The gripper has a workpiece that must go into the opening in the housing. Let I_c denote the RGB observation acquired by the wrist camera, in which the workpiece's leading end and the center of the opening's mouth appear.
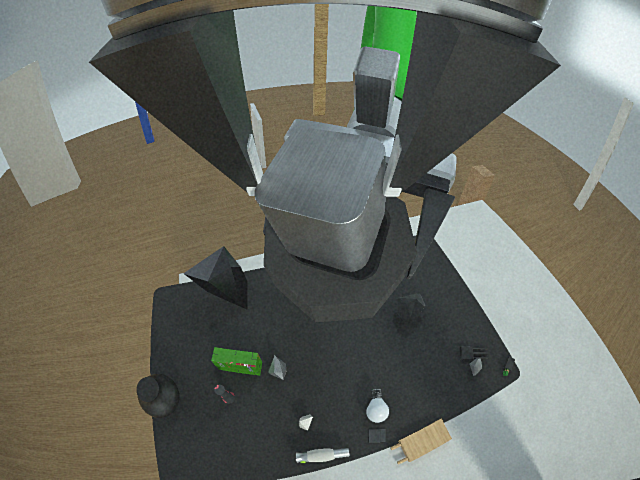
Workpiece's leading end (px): (335, 225)
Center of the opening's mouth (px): (341, 231)
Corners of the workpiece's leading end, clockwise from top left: (312, 183), (388, 200), (362, 276), (278, 250)
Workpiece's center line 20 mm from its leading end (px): (329, 204)
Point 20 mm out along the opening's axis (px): (341, 213)
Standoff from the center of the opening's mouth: 10.3 mm
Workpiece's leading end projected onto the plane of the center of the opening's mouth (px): (335, 234)
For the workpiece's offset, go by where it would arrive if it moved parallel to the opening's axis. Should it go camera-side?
No.
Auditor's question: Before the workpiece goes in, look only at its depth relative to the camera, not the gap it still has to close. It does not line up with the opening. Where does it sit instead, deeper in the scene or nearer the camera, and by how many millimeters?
Nearer the camera, 1.5 mm
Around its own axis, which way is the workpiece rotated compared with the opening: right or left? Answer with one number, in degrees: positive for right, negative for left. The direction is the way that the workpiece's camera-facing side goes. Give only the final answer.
-3
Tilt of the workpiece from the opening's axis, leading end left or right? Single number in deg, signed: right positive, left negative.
7
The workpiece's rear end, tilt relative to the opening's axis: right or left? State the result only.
Left
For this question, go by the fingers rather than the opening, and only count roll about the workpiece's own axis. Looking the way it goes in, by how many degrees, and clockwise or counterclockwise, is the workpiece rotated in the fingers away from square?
It's rotated 22° clockwise away from square.
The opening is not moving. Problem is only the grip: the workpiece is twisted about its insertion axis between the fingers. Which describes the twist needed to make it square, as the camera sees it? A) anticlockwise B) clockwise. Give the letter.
A
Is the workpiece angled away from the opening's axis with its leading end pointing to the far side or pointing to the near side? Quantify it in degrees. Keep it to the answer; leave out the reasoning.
0°
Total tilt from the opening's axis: 7°
